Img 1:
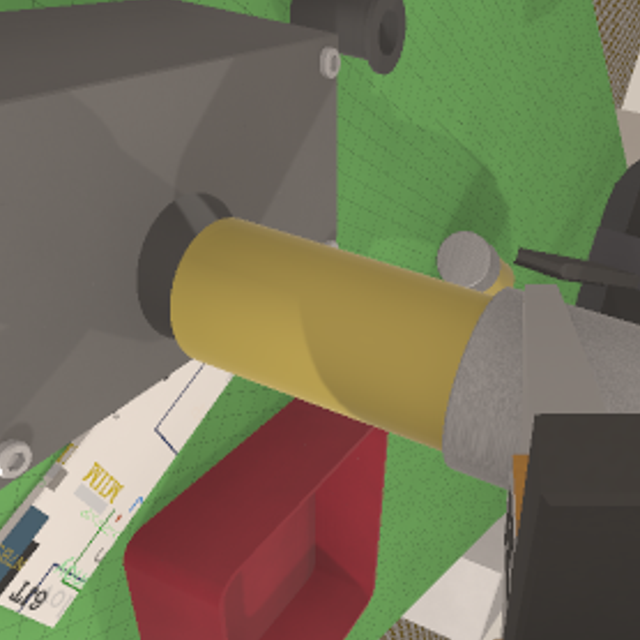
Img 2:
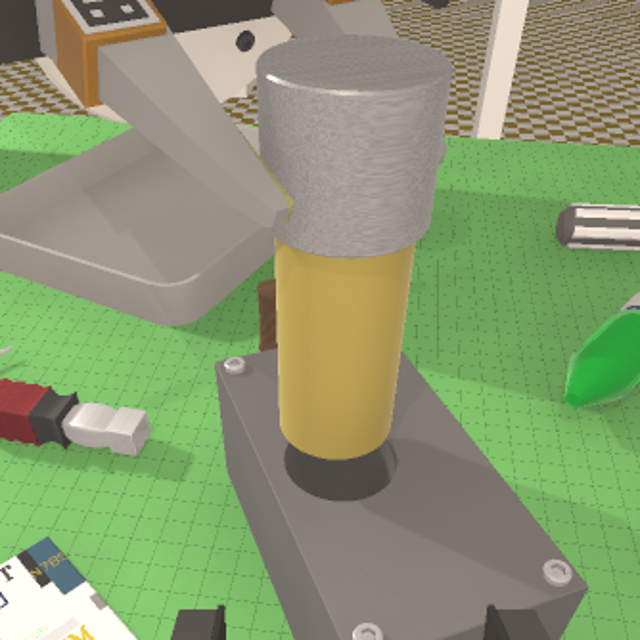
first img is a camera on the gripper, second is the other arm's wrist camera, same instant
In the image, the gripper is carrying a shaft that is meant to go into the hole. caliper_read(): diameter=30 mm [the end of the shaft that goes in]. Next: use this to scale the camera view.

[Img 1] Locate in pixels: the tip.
(223, 291)

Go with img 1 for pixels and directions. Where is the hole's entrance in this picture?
(193, 268)

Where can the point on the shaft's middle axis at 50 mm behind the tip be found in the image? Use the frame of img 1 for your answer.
(445, 366)

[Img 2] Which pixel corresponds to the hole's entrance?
(340, 458)

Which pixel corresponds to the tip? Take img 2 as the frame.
(335, 419)

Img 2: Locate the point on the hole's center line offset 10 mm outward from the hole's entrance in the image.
(342, 432)

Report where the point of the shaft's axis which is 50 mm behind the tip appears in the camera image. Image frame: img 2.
(344, 249)

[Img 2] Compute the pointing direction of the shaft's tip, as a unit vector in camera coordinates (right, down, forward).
[0.00, 0.70, 0.72]

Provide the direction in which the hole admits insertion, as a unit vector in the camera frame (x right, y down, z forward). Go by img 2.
[0.00, 0.70, 0.72]

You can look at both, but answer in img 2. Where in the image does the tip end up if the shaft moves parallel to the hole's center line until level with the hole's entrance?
(333, 448)

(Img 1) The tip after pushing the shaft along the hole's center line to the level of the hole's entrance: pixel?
(179, 276)

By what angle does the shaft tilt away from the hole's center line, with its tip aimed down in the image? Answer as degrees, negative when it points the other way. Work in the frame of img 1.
0

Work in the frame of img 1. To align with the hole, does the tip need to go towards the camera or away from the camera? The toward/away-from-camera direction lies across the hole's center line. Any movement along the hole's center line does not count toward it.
Away

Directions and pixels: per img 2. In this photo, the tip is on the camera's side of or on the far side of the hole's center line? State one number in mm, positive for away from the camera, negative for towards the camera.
3.8

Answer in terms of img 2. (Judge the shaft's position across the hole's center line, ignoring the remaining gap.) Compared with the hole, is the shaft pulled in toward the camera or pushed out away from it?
Pushed out
